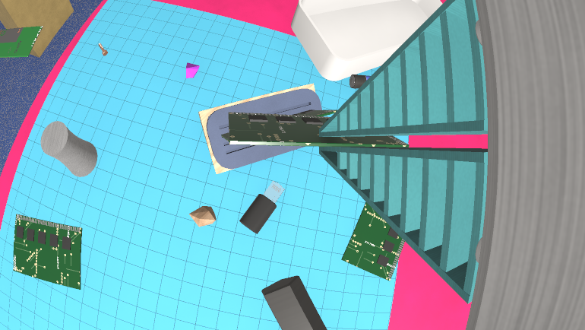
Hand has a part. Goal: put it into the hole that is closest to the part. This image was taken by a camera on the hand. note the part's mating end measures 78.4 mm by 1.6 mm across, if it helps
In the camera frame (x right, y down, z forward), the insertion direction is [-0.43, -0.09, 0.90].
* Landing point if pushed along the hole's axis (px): [264, 115]
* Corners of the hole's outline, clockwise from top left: [220, 125], [309, 102], [310, 104], [220, 128]
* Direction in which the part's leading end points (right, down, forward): [-0.30, -0.30, 0.91]
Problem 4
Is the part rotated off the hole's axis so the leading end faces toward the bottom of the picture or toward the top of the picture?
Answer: Up
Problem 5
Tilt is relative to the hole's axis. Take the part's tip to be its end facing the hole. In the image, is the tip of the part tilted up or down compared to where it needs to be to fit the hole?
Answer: up
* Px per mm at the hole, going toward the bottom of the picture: 1.3
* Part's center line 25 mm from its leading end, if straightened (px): [317, 117]
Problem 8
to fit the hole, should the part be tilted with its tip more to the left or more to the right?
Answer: left
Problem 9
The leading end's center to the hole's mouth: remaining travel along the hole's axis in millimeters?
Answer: Can't tell exactly at this size: probably 54 to 79 mm. A closer look would help.
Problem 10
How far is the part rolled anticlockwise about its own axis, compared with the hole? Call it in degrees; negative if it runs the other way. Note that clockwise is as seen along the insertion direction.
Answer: -16
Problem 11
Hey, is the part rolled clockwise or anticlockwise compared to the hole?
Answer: Clockwise
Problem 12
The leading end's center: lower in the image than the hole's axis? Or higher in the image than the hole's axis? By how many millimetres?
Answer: 0 mm
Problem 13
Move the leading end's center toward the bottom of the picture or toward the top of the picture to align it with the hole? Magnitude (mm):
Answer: 0 mm
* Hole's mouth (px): [266, 114]
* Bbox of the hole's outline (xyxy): [220, 102, 310, 128]
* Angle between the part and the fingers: 20°
